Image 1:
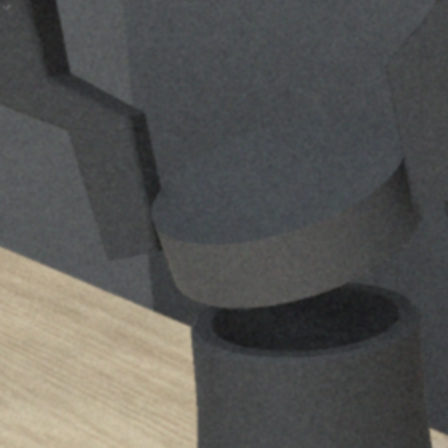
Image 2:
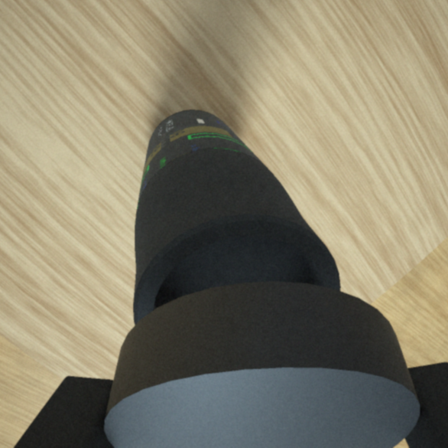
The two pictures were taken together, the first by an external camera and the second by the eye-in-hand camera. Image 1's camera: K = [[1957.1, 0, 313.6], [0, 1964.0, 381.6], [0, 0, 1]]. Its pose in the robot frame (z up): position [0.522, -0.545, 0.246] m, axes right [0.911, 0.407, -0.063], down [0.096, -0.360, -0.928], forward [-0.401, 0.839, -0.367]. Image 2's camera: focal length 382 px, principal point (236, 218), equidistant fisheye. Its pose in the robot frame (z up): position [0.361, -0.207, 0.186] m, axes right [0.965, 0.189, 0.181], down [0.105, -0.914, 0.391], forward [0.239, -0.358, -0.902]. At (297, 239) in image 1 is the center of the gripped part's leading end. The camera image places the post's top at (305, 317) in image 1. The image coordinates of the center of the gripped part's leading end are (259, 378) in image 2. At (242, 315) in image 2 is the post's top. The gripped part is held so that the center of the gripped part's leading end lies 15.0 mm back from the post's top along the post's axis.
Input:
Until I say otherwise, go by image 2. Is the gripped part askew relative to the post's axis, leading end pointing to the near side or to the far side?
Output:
near side

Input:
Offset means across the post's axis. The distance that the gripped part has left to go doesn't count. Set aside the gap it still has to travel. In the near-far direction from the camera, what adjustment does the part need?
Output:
Move it nearer the camera.

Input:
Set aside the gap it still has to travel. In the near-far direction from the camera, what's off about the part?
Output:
It's too far from the camera.

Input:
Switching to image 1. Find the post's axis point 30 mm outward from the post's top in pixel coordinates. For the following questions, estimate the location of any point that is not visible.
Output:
(294, 153)

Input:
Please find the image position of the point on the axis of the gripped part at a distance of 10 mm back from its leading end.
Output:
(281, 188)

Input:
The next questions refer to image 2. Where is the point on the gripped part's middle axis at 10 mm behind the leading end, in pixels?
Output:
(262, 433)

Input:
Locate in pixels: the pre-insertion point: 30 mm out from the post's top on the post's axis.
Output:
(285, 447)

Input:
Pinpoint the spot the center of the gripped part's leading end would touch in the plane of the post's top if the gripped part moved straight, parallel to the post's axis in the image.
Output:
(242, 322)

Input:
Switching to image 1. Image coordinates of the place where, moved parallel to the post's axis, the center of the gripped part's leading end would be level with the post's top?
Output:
(303, 320)
